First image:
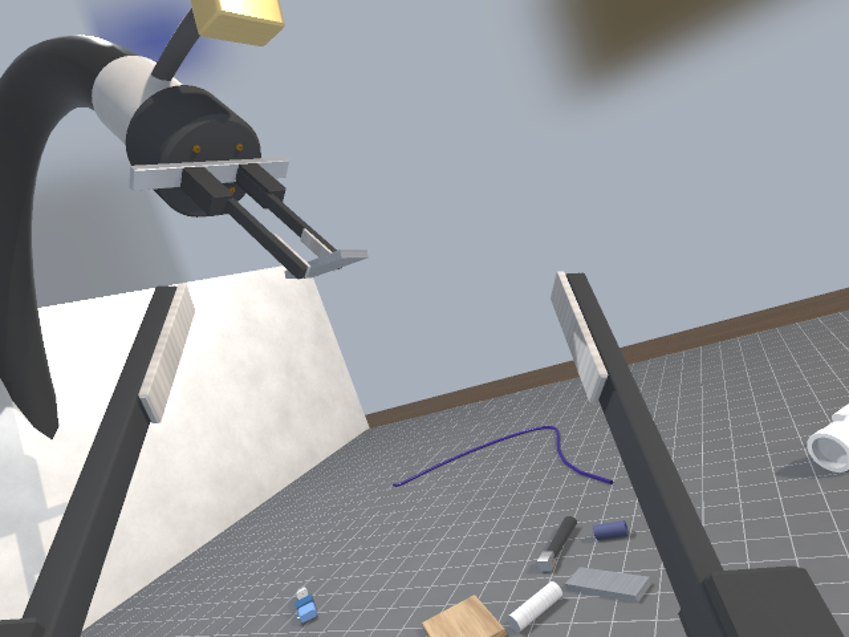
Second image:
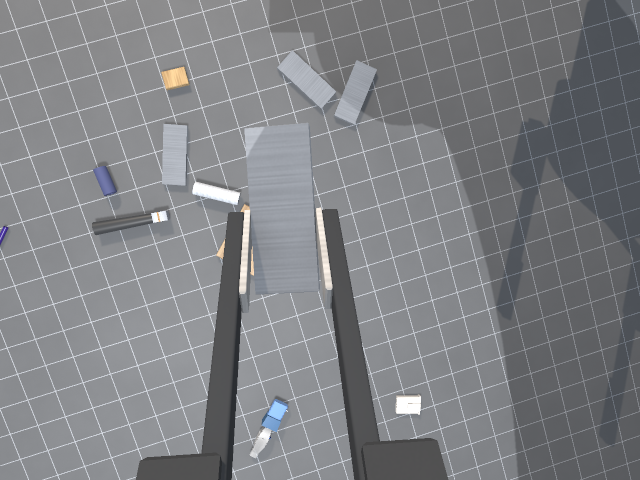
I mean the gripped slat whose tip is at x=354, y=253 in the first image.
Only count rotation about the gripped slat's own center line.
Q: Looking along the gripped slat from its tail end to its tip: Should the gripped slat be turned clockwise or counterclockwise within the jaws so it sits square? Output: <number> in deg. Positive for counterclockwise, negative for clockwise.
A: -9
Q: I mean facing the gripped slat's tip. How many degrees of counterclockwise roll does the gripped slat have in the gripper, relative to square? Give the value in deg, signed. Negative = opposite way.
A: -9
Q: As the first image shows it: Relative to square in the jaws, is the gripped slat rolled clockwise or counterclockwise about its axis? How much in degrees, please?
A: 9 deg clockwise
